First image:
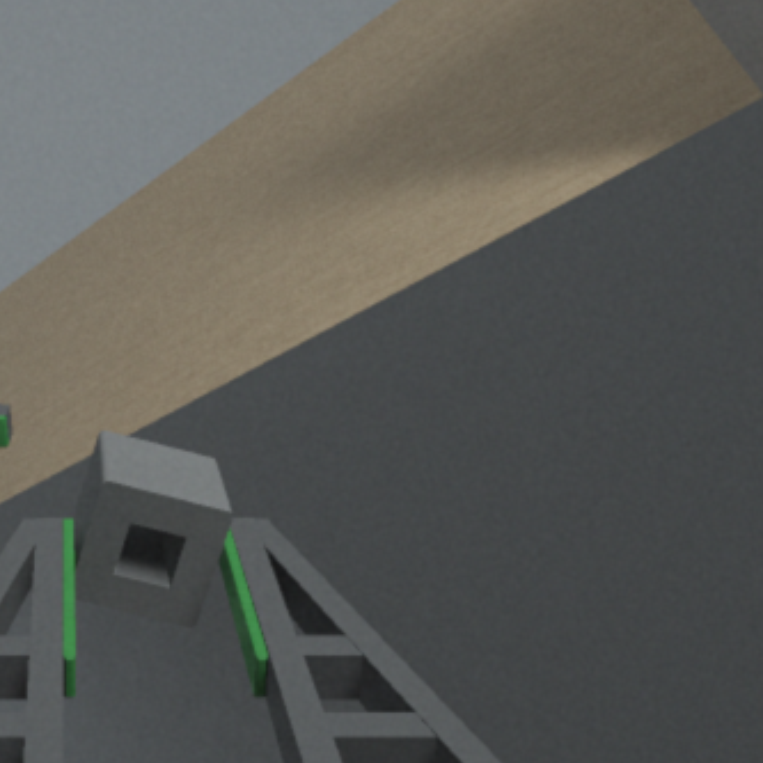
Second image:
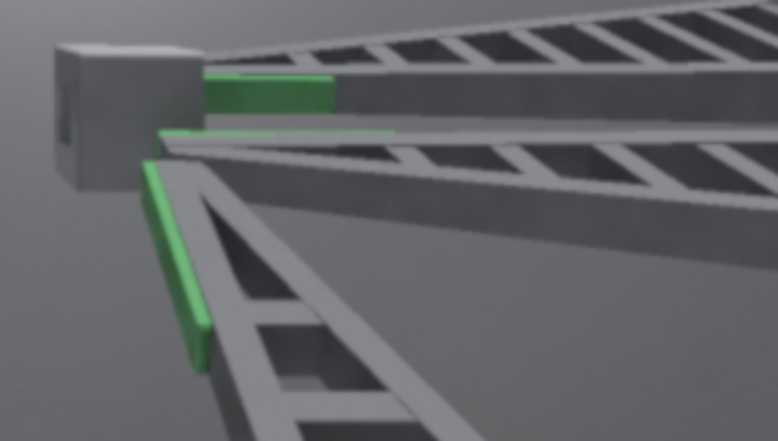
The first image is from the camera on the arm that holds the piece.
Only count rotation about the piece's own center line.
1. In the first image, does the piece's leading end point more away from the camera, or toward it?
Away
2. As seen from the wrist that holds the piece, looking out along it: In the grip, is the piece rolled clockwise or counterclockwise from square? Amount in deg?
Clockwise, 15.5°
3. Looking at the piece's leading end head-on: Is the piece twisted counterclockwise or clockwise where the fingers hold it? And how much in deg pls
Counterclockwise, 15.5°
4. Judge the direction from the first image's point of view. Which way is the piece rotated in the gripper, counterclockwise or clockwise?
Clockwise
